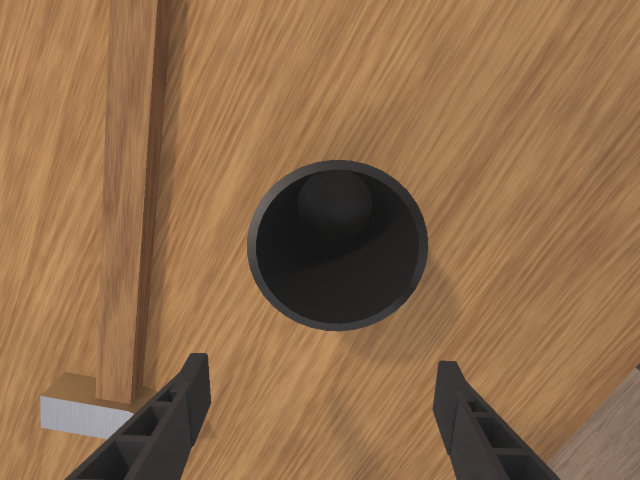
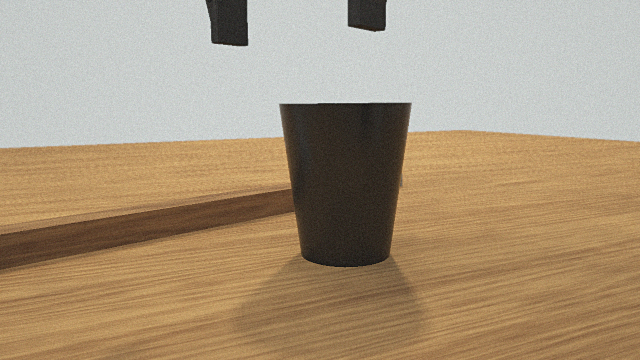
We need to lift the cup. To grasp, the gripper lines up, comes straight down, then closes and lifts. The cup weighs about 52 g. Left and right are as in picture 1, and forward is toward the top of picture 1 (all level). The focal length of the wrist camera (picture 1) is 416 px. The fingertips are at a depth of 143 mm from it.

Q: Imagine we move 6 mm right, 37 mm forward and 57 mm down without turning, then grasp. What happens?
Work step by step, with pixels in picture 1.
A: Open fingertips: (251, 228) and (424, 232)
Their height above the table: 55 mm
Way in: clear.
The fingers overlap it by 27 mm from their tips.
Width at the pads: 67 mm
Once gripped, the pads press on it head-on.
Weight: about 52 g
Center of mass: (335, 221), 1 mm horizontally from the middle of where it's gripped
The pads can hold that.
Answer: It's held firmly, and lifts cleanly.

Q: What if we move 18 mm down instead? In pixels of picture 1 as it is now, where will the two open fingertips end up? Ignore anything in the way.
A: (221, 349) and (422, 356)
